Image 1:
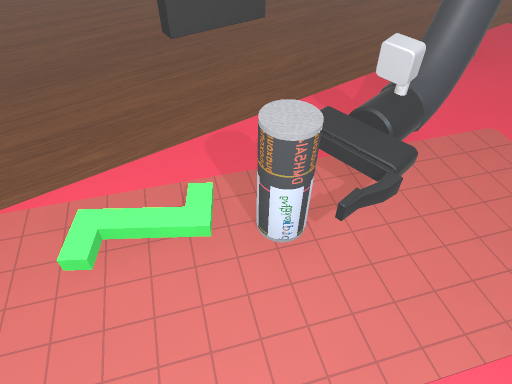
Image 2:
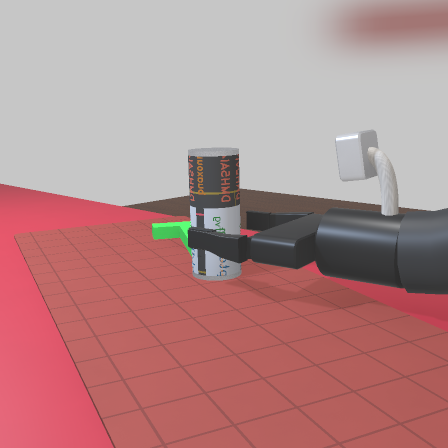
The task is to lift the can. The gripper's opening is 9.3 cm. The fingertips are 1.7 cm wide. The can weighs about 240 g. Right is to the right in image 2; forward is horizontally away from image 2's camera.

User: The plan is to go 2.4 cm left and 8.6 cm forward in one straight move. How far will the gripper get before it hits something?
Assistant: About 4.3 cm
